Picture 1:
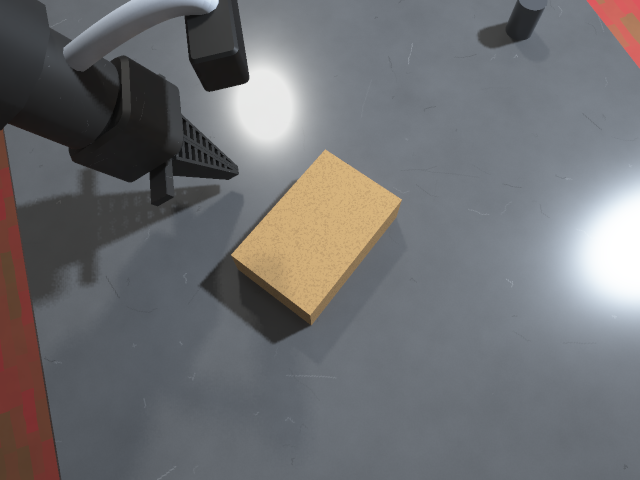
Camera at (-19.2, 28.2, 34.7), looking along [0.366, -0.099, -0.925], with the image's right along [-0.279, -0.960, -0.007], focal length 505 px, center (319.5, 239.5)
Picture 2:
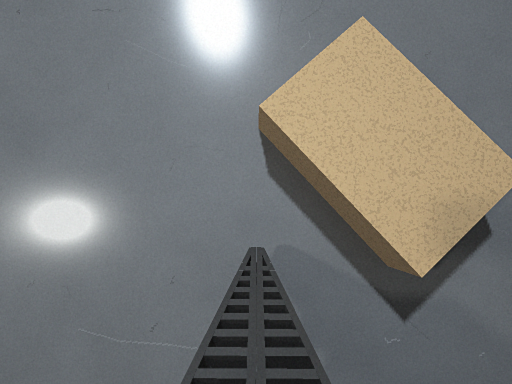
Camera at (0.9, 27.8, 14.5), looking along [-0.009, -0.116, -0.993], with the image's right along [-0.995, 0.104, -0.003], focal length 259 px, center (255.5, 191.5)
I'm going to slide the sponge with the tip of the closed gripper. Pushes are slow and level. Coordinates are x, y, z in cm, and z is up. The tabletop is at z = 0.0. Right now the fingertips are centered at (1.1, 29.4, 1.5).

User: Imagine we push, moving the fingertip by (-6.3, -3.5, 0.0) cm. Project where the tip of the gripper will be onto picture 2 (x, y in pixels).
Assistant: (372, 172)

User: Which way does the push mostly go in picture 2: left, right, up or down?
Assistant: right

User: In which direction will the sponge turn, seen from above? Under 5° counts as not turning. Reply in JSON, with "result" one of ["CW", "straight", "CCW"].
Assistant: {"result": "CCW"}
